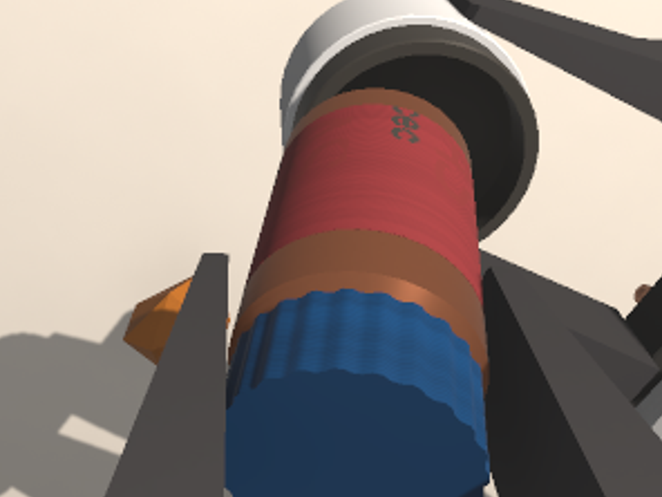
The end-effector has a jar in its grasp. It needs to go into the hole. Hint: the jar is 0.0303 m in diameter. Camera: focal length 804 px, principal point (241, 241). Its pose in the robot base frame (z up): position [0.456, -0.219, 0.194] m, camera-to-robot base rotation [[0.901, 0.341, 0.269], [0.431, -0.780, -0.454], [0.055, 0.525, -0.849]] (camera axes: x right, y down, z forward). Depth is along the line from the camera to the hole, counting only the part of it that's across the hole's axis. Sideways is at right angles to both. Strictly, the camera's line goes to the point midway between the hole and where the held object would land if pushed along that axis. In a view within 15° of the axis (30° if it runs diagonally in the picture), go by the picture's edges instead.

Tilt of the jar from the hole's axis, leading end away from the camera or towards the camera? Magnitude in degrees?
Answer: 3° towards

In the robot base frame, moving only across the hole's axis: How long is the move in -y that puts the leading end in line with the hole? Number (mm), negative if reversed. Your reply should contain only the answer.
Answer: -3.0

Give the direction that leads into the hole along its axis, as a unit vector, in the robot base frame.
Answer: [0.09, -0.01, -1.00]

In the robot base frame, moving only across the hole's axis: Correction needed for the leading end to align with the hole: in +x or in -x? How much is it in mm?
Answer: 6.5 mm +x

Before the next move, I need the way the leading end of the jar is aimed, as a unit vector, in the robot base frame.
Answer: [0.18, 0.17, -0.97]

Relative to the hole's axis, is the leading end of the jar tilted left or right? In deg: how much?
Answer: 11° right

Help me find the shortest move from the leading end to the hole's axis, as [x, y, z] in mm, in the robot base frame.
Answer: [6.5, 3.0, 0.5]

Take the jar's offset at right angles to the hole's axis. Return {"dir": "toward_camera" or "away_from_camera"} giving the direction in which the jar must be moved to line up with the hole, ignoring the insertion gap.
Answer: {"dir": "away_from_camera"}

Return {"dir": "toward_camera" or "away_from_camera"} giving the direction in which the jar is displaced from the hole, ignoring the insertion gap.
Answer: {"dir": "toward_camera"}
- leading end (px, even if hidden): (374, 168)
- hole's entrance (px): (415, 161)
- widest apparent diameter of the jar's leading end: 162 px
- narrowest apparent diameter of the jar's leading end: 138 px
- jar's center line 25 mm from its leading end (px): (365, 259)
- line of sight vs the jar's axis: 31°
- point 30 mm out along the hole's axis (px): (452, 249)
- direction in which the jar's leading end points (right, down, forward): [0.18, -0.58, 0.79]
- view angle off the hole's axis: 26°
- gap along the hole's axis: 3.5 mm
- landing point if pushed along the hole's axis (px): (372, 159)
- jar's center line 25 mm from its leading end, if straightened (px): (397, 242)
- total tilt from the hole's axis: 12°
